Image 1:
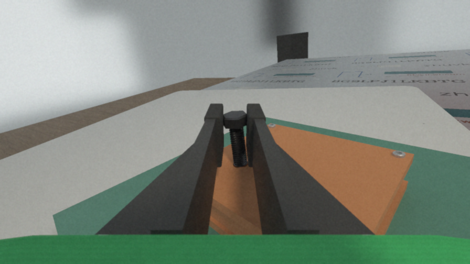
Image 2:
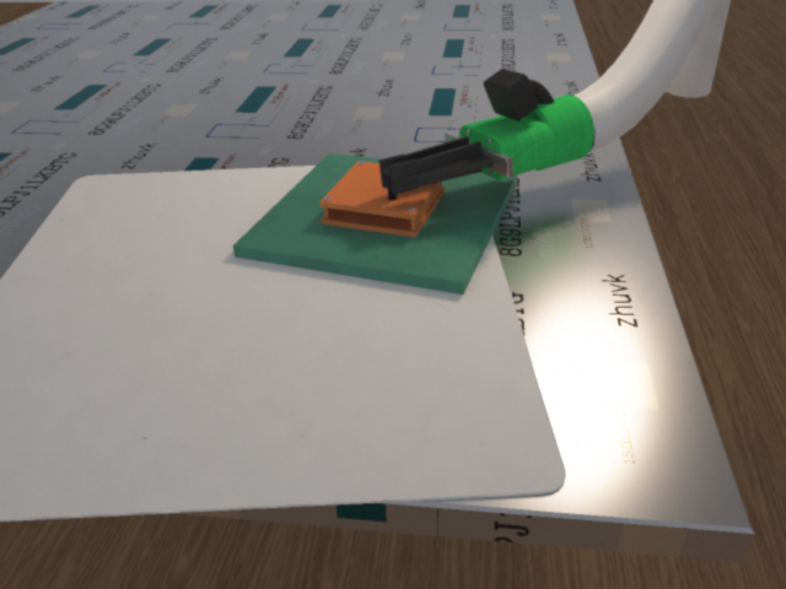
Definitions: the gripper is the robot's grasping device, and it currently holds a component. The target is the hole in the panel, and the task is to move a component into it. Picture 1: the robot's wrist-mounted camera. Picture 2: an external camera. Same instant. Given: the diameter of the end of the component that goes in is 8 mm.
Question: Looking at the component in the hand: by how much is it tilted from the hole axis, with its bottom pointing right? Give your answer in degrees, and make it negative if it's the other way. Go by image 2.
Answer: 0
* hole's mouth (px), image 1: [240, 163]
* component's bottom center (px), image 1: [240, 163]
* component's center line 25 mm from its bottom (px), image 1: [235, 122]
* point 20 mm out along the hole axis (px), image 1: [236, 131]
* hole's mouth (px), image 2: [392, 198]
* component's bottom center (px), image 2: [392, 198]
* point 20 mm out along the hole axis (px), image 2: [391, 177]
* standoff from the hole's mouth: 0.2 mm
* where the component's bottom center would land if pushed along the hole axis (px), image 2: [392, 198]
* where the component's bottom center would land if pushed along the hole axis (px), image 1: [240, 163]
